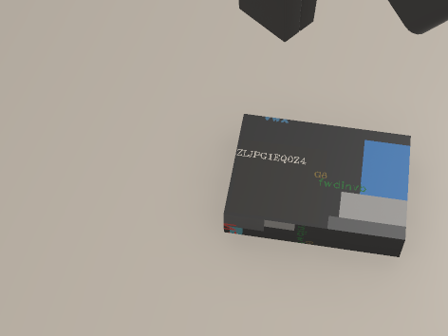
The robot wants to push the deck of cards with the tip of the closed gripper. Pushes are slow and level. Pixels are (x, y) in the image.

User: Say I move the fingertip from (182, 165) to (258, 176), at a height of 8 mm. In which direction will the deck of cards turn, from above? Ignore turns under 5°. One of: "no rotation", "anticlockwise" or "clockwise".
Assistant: no rotation
